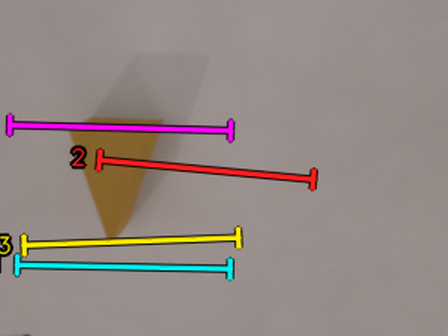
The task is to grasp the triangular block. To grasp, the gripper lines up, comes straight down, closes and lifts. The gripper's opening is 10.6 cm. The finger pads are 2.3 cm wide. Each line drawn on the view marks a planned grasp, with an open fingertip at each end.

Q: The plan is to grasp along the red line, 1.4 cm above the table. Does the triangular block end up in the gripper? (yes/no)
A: no
